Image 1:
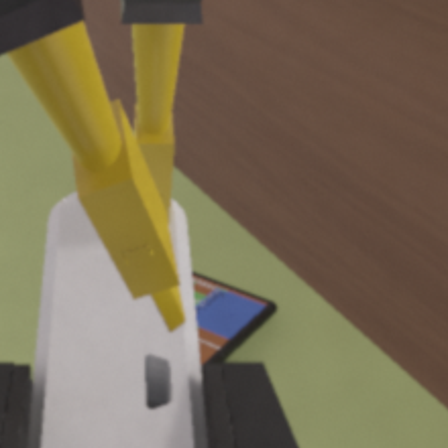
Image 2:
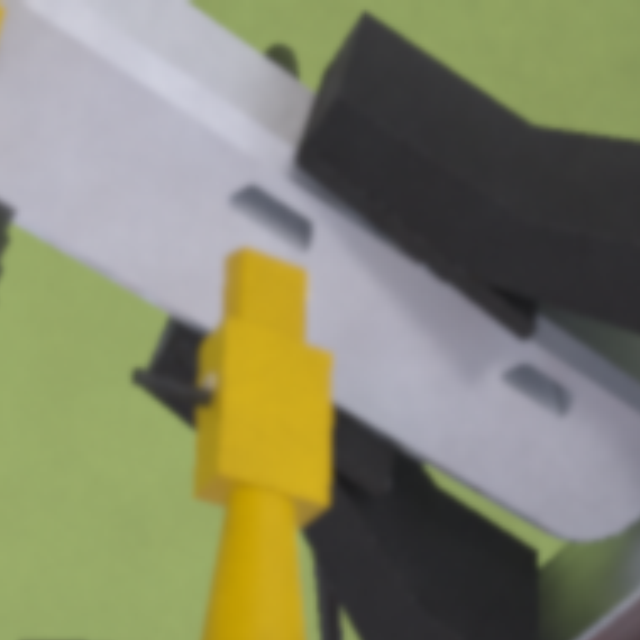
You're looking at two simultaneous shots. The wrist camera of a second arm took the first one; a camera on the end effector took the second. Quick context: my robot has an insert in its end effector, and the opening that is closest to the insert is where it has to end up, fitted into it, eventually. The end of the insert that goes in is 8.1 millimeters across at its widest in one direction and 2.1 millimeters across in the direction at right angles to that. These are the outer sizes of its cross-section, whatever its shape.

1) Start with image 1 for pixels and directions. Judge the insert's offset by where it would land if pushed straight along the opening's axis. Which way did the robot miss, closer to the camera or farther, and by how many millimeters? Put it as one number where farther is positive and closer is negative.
+1.3 mm
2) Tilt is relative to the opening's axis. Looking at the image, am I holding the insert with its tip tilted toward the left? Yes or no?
No
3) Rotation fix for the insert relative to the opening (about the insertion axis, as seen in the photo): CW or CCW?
CW
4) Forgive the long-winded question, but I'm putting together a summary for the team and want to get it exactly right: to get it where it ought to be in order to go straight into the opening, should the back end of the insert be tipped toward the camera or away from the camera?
Away
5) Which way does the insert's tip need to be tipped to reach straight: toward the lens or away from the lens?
Toward the lens, by 13.2°.
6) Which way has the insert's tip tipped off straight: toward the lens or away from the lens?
Away from the lens, by 13.2°.
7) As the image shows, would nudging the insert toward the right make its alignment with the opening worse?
Yes
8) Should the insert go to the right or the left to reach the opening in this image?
The left
